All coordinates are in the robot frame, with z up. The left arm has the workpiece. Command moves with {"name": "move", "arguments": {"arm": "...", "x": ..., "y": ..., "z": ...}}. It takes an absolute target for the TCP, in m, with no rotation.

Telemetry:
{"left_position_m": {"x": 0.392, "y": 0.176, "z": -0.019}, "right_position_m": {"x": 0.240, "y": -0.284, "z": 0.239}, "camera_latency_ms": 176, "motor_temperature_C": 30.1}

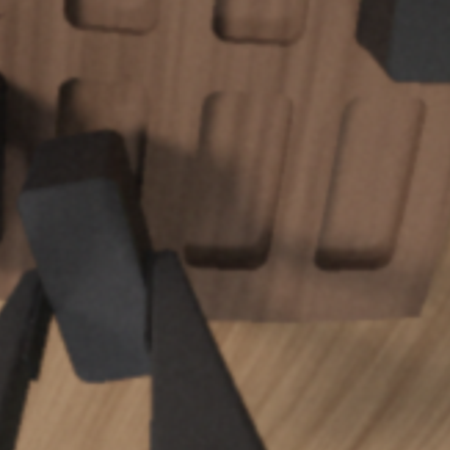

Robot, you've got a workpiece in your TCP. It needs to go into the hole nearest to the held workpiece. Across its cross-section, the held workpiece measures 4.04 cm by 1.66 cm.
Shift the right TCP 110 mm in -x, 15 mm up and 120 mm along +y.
{"name": "move", "arguments": {"arm": "right", "x": 0.130, "y": -0.164, "z": 0.254}}

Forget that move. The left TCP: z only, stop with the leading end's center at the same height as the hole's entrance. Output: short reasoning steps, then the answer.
Now at {"x": 0.392, "y": 0.176, "z": -0.019}
Move by {"x": 0.000, "y": 0.000, "z": -0.007}
x: 0.392 + 0.000 = 0.392
y: 0.176 + 0.000 = 0.176
z: -0.019 - 0.007 = -0.026
Answer: {"name": "move", "arguments": {"arm": "left", "x": 0.392, "y": 0.176, "z": -0.026}}
